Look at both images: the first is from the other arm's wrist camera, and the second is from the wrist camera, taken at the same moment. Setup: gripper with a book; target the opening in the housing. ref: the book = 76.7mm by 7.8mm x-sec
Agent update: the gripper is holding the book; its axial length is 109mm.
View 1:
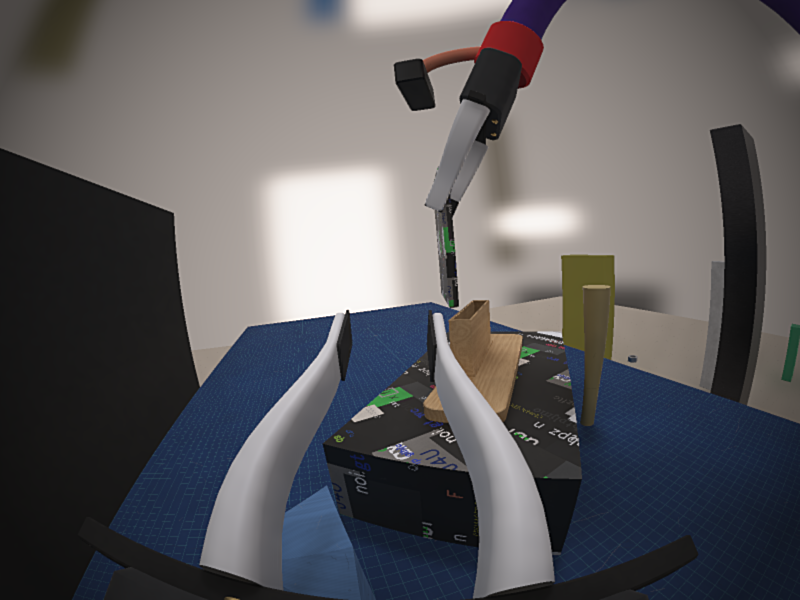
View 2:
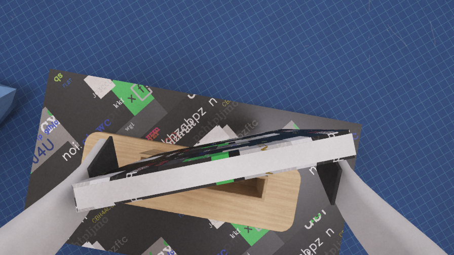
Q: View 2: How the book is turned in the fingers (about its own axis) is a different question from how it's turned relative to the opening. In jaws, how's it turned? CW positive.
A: -11°
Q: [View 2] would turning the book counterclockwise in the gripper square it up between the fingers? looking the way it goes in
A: no
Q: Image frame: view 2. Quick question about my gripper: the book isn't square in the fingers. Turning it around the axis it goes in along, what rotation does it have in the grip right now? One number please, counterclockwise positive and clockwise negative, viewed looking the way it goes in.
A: 11°
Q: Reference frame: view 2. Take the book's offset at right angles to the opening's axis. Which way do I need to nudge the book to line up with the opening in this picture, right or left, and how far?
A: Left, 13.6 mm
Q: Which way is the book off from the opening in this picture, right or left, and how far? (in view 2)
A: Right, 13.6 mm
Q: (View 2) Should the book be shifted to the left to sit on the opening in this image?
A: Yes
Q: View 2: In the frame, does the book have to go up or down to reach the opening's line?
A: It has to go down in the frame.
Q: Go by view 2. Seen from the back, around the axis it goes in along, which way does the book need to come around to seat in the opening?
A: Clockwise
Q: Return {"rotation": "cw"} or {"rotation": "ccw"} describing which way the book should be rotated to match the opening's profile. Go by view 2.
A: {"rotation": "cw"}
